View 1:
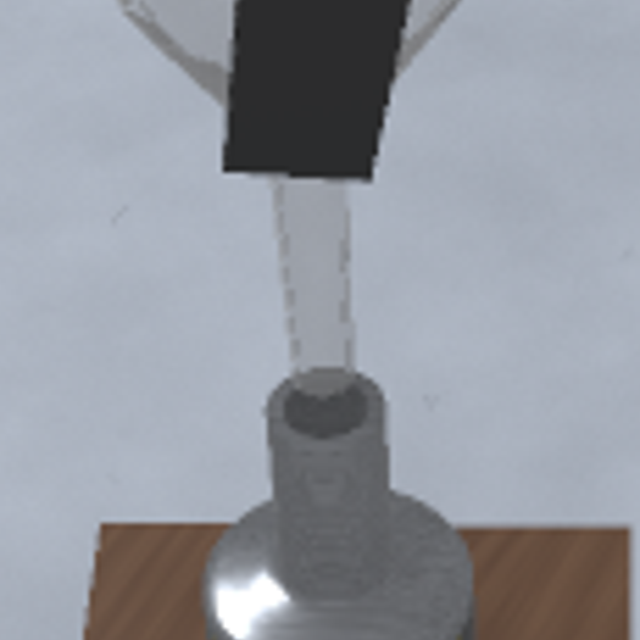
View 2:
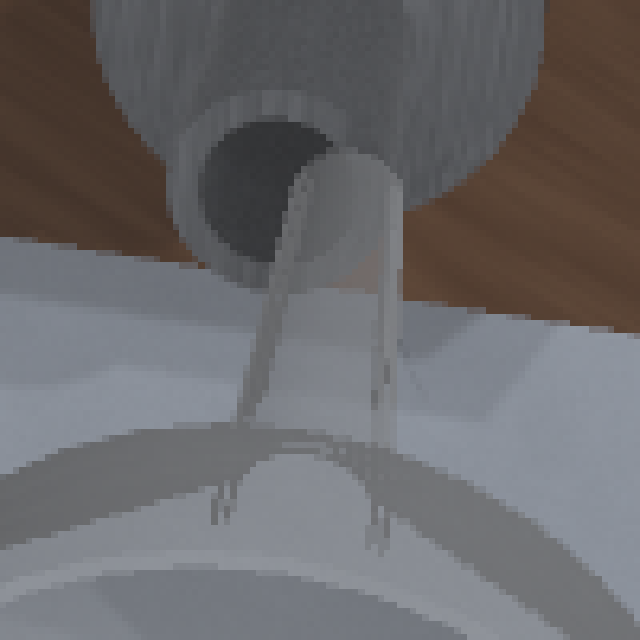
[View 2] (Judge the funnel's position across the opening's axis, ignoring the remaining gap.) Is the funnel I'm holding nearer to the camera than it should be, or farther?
It's nearer than it should be.

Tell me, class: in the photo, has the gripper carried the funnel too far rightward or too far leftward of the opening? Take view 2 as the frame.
It has carried it too far rightward.

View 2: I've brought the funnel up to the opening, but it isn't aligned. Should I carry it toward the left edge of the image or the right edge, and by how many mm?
The left edge, 5.1 mm

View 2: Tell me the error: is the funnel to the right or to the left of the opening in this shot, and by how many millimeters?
To the right, 5.1 millimeters
